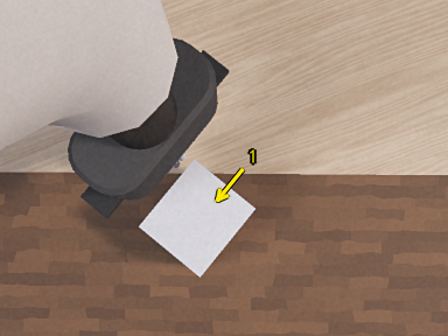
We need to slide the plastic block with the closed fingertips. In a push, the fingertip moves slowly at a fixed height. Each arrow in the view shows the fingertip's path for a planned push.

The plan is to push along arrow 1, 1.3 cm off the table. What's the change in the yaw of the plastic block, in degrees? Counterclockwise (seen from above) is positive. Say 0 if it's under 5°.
0
